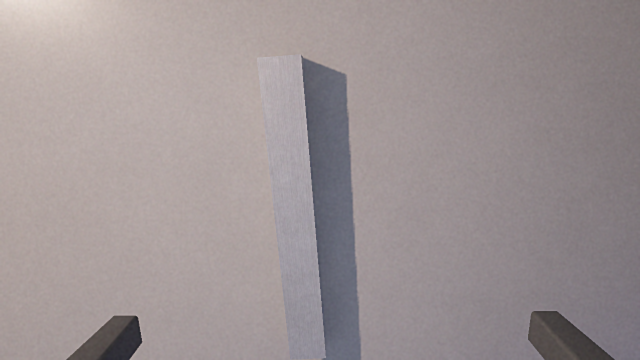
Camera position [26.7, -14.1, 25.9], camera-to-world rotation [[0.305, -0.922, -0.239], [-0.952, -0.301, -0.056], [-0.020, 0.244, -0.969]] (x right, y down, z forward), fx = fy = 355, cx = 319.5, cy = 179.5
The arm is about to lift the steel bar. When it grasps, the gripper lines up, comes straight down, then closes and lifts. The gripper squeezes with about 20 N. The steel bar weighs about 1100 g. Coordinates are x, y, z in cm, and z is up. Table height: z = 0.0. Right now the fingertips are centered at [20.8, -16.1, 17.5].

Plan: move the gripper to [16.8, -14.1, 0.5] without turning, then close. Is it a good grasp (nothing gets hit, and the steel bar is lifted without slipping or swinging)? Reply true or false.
true

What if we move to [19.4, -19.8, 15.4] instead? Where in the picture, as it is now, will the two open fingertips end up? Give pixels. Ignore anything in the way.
[267, 351] and [577, 348]

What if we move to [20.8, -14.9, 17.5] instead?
[94, 317] and [485, 312]

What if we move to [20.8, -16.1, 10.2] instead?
[218, 229] and [443, 225]

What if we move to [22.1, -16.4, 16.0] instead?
[181, 263] and [528, 258]

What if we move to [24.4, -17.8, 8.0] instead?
[279, 160] and [487, 156]

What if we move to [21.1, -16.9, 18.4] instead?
[154, 351] and [582, 347]

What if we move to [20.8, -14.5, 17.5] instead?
[82, 312] and [473, 307]
